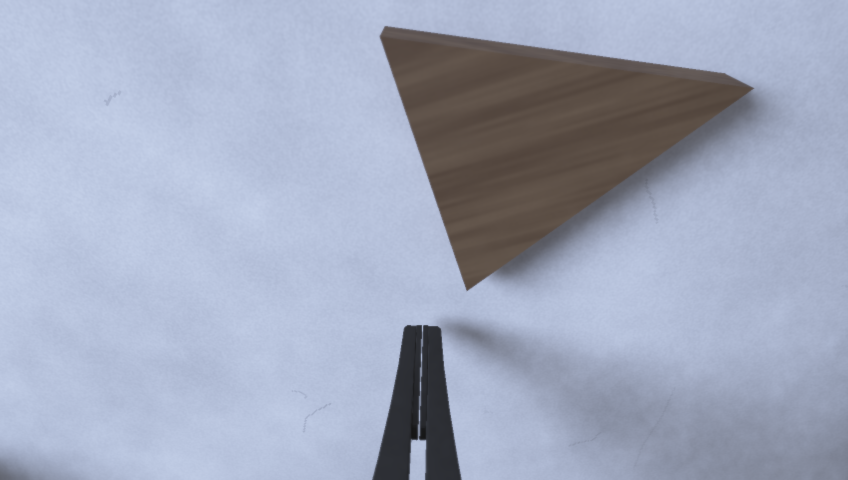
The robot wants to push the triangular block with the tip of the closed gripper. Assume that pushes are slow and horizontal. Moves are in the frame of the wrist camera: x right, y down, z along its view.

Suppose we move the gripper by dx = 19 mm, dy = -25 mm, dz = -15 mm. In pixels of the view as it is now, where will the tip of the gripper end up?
(499, 239)

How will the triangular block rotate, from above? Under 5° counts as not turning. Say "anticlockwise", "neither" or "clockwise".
anticlockwise
